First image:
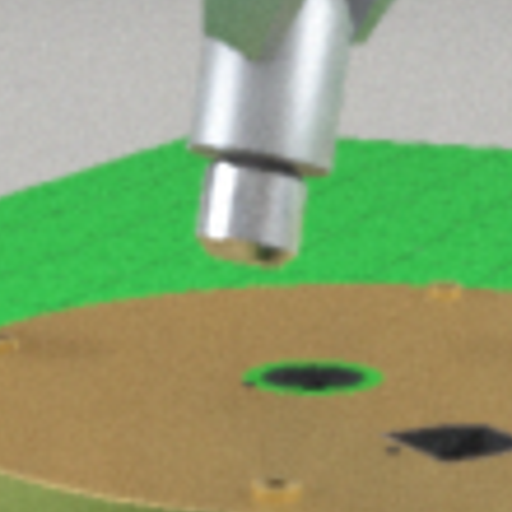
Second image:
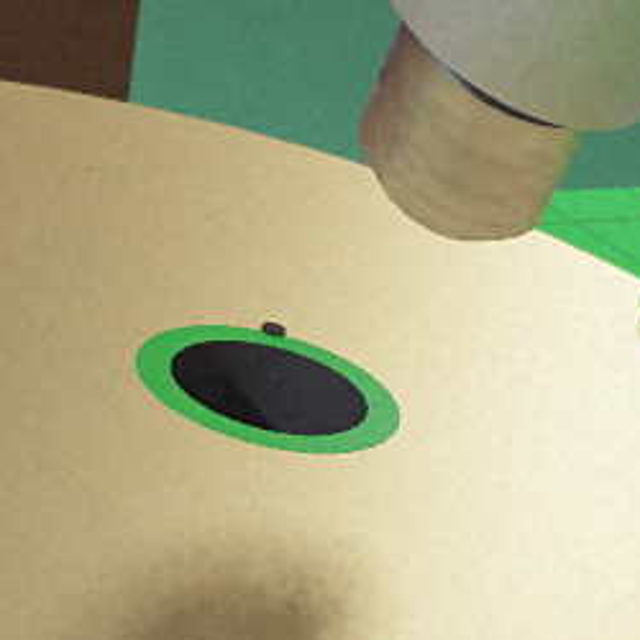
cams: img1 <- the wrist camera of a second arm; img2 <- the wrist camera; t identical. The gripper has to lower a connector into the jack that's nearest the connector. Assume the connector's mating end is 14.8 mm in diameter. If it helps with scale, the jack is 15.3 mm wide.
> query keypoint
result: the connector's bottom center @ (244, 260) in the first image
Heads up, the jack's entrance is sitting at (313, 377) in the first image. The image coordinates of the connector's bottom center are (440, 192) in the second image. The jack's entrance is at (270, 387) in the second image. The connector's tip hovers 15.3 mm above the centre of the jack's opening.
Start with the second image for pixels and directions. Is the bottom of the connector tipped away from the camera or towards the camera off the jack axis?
Away
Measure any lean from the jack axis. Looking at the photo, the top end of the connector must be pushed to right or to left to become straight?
left
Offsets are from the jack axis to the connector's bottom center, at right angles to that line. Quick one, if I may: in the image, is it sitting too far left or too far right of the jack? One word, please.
right
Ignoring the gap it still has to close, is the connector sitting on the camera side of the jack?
No
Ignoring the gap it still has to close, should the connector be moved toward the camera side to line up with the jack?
Yes
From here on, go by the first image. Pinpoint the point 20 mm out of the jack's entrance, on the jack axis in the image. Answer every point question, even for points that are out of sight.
(312, 235)
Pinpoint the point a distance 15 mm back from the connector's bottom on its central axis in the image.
(260, 153)
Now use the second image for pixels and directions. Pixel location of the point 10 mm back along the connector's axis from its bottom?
(496, 75)
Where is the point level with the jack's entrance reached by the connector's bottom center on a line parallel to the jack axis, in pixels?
(394, 384)
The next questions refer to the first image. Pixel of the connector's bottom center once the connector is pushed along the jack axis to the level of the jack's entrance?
(246, 367)
